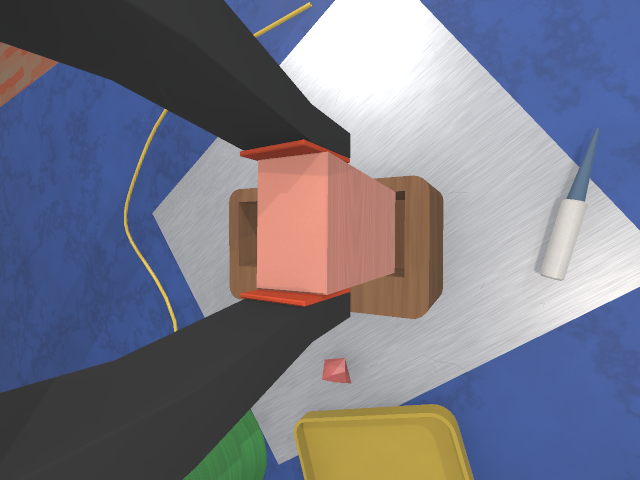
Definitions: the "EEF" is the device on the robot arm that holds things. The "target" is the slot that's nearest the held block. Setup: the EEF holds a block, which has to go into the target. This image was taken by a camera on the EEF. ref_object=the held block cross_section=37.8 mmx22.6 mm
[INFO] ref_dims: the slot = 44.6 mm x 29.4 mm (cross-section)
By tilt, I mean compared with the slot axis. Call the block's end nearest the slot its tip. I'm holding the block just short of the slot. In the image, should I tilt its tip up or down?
Up
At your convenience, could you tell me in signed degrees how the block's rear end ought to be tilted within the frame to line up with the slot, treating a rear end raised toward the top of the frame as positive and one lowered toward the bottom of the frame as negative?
-2°
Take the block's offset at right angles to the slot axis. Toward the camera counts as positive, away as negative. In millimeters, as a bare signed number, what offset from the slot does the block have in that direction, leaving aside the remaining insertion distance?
3
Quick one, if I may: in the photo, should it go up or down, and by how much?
Down, 1 mm
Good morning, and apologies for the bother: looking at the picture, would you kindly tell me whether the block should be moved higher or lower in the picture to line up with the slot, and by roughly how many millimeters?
Lower, by 1 mm
